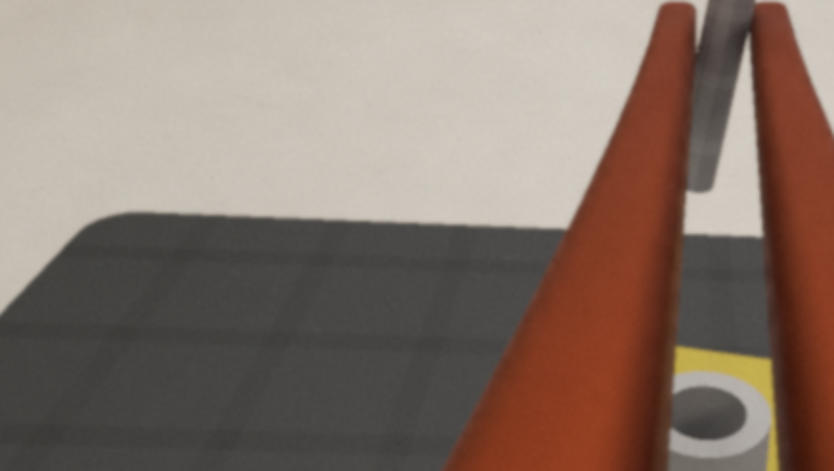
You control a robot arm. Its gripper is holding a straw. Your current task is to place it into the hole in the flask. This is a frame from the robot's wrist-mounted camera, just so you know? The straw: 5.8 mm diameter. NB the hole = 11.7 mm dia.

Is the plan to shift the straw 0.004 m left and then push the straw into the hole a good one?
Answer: Not yet. That move goes the wrong way. Swing the straw's tail end 8° left, pivoting on its leading end. Move the straw 0.004 m right. Then guide it straight in.

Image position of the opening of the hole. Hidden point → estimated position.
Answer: (705, 412)

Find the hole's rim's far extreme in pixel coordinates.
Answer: (706, 386)

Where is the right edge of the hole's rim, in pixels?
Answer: (747, 415)

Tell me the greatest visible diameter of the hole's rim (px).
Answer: 84

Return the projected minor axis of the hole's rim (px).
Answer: 54

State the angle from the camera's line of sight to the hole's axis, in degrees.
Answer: 52

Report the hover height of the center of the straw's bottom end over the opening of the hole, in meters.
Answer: 0.035

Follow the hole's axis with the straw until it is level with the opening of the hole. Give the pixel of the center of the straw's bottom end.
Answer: (677, 408)

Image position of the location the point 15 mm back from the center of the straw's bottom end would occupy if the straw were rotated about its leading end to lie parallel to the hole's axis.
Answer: (698, 75)
